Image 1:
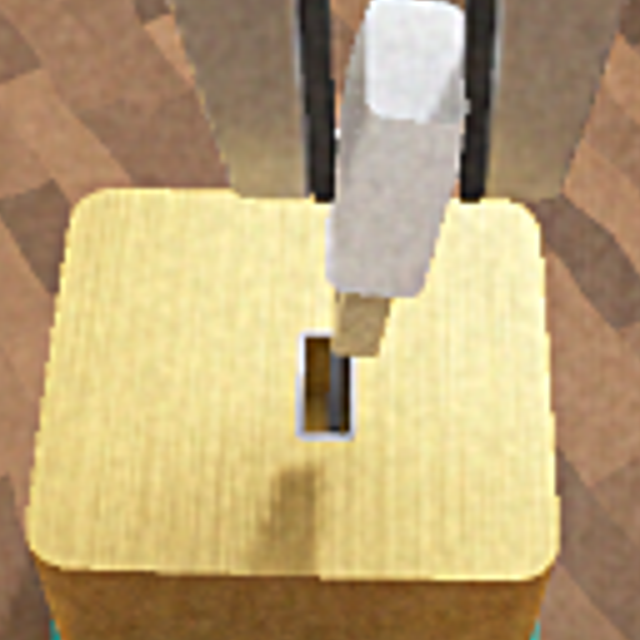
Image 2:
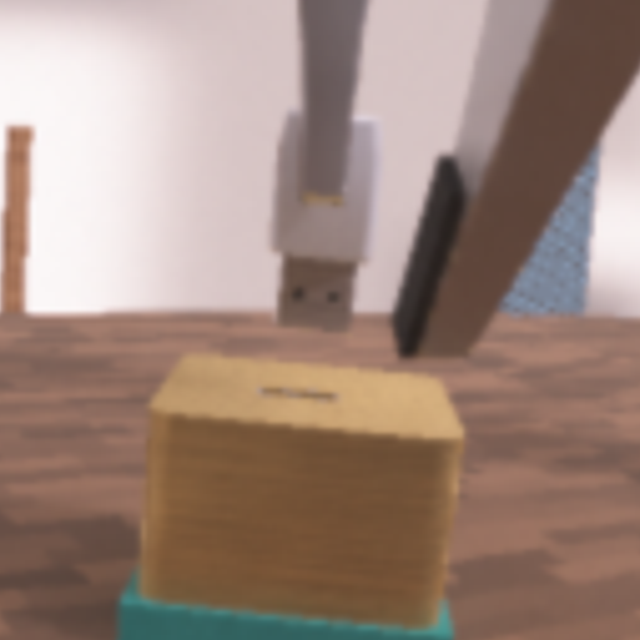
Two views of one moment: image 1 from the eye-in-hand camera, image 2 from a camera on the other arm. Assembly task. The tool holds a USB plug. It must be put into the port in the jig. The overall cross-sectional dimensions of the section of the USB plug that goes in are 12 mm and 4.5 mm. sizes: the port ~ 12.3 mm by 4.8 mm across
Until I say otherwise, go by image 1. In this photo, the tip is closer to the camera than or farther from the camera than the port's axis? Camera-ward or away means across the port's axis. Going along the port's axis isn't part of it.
farther
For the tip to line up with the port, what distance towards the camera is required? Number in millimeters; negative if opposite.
+1.4
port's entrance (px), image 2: [298, 394]
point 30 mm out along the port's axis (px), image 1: [331, 195]
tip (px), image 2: [312, 326]
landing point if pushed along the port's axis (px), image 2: [306, 397]
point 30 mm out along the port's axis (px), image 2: [313, 210]
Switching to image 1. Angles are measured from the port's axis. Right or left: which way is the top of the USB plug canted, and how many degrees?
Right, 6.7 degrees
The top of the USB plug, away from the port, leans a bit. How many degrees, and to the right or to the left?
6.7° to the right
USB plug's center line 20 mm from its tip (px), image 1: [388, 170]
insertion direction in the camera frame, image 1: [-0.06, 0.57, 0.82]
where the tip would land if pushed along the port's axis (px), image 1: [352, 374]
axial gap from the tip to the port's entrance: 11.6 mm
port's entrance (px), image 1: [326, 384]
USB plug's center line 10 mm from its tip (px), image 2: [319, 265]
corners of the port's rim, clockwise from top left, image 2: [262, 387], [335, 394], [336, 400], [260, 393]
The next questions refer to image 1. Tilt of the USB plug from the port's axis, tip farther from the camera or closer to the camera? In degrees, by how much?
1.4° closer
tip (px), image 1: [355, 307]
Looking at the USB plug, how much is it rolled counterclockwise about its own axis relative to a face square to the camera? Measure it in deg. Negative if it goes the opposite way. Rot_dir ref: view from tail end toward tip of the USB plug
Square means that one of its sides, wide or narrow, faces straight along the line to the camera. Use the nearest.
+9.9
